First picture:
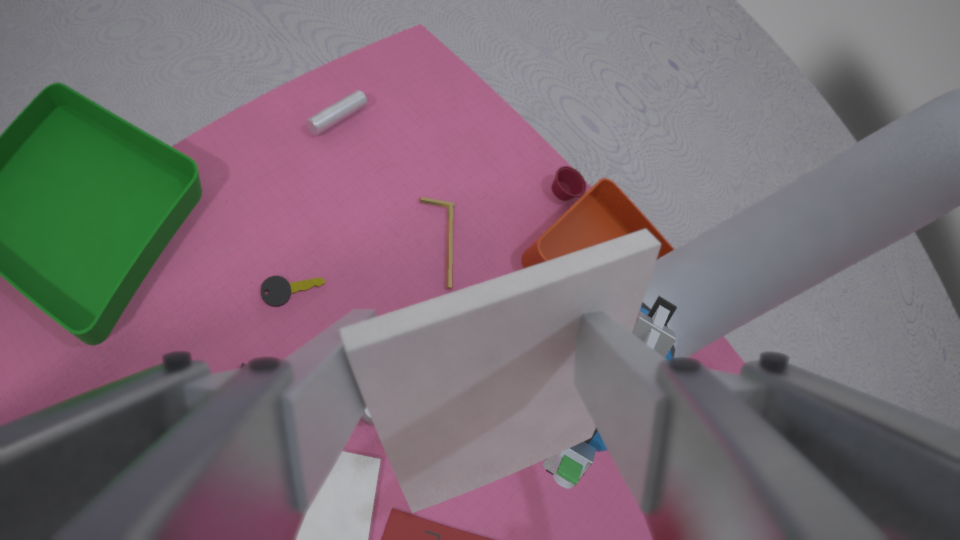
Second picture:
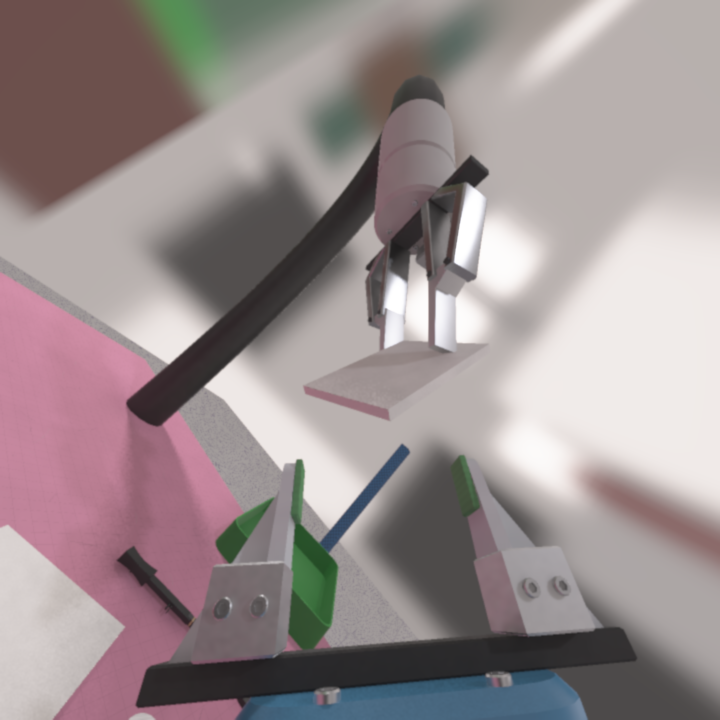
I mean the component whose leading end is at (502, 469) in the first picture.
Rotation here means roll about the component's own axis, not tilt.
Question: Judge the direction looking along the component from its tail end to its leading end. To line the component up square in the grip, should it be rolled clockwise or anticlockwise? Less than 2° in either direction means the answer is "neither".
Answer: clockwise
